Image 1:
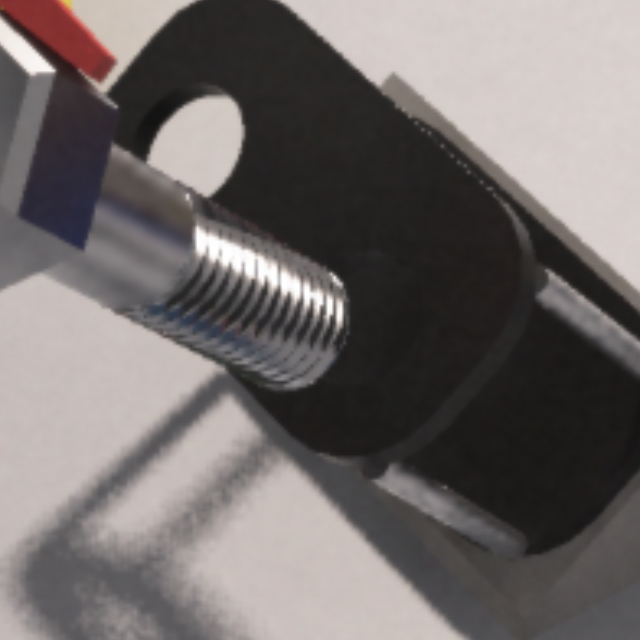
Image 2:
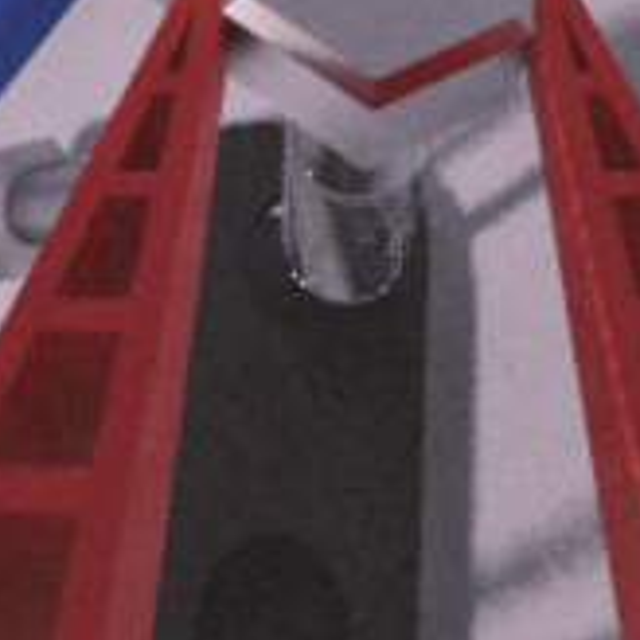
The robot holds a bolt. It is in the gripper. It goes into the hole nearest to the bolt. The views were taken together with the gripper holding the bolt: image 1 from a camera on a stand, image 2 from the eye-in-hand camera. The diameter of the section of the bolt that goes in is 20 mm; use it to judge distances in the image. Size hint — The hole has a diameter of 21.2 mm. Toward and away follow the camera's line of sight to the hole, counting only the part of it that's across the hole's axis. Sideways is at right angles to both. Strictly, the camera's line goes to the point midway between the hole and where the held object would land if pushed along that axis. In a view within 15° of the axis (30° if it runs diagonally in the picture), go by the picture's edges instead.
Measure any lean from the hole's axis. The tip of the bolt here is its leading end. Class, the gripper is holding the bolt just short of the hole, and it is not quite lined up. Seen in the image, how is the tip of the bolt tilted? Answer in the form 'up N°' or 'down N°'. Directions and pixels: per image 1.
up 2°

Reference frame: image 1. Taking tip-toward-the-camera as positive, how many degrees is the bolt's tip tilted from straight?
-2 degrees

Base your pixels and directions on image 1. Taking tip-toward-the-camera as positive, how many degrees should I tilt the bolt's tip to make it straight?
2 degrees

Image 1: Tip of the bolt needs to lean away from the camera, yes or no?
No

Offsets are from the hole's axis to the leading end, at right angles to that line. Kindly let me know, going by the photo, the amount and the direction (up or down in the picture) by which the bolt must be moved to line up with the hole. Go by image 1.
Up, 6 mm

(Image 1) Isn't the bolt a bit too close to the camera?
No
